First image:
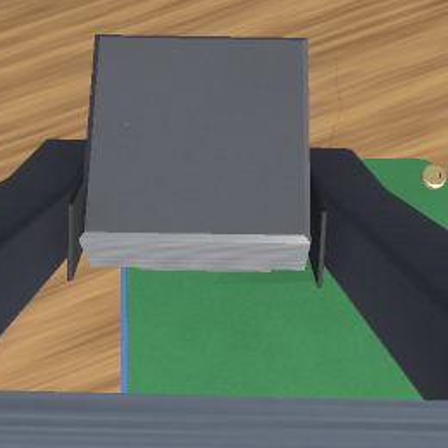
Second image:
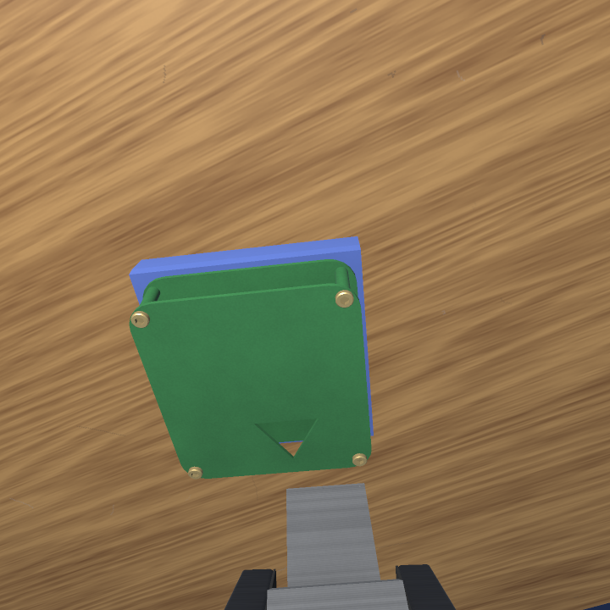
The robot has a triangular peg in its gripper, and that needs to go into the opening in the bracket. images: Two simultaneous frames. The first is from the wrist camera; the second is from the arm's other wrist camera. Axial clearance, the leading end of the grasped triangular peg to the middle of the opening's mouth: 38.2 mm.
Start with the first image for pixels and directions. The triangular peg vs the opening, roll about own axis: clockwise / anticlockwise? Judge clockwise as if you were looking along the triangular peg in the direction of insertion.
clockwise
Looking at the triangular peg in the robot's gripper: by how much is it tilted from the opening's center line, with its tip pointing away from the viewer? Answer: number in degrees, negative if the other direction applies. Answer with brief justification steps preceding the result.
Tip at (206, 235)
50 mm back along its center line: (199, 144)
If it were straight, that would be at (212, 143)
The difference has a component of 2.5 px toward the viewer
At about 5.7 px/mm, that's 2.5 / 5.7 = 0.4 mm
Its back end leans asin(0.4 / 50) = 0° that way
Answer: 0
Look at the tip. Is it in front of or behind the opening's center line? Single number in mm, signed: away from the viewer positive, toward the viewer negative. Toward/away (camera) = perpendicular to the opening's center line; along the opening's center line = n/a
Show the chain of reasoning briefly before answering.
The first image: tip at (206, 235), opening at (264, 252)
The second image: tip at (326, 500), opening at (288, 434)
Let g be the gap along the axis, d the offset away from the first image's camera, and s the offset to the right in the first image
s ≈ -13.4 mm
In the first image it looks 0.4 mm out along the axis: 0.29 g + 0.95 d + 0.09 s = 0.4
In the second image it looks 21.5 mm out along the axis: 0.73 g + 0.68 d - 0.02 s = 21.5
Solving: g = 38.4 mm, d = -10.0 mm
Answer: -10.0
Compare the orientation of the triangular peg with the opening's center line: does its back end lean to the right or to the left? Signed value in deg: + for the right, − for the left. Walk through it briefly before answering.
Tip at (206, 235)
50 mm back along its center line: (199, 144)
If it were straight, that would be at (212, 143)
The difference has a component of 13.5 px to the left
At about 6.14 px/mm, that's 13.5 / 6.14 = 2.2 mm
Its back end leans asin(2.2 / 50) = 3° that way, so its tip points to the right
Answer: -3
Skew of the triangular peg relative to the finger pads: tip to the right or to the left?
right
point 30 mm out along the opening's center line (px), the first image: (274, 213)
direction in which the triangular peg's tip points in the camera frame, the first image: [0.00, 0.40, 0.92]
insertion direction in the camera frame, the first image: [-0.05, 0.40, 0.92]
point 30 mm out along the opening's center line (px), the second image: (286, 496)
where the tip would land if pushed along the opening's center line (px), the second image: (323, 419)
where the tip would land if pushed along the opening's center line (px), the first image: (203, 282)
